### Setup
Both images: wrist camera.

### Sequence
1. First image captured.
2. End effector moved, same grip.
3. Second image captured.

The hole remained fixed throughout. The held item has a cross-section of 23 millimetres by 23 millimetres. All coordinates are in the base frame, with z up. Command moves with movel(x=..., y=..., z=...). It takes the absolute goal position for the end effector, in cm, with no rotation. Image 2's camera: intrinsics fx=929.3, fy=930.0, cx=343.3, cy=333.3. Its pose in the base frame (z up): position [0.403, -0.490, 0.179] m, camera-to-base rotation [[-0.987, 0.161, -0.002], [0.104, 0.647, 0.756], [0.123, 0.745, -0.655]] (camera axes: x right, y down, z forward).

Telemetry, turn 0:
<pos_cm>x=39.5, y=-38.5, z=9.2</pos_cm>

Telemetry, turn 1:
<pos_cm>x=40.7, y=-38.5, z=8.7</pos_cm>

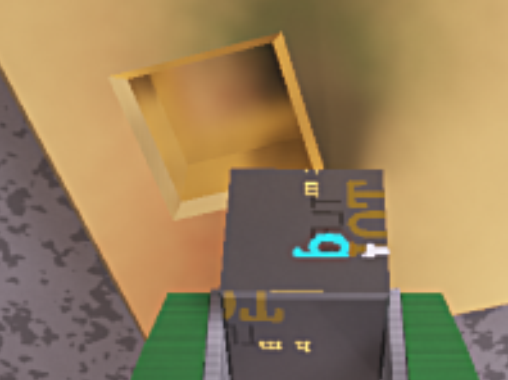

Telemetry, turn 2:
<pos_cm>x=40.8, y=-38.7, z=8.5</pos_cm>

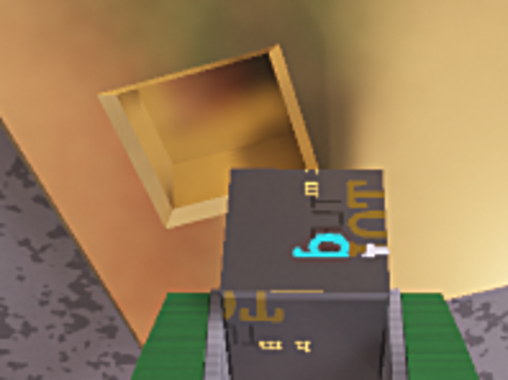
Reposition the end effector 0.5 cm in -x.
movel(x=40.3, y=-38.7, z=8.5)

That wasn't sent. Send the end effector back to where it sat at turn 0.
movel(x=39.5, y=-38.5, z=9.2)
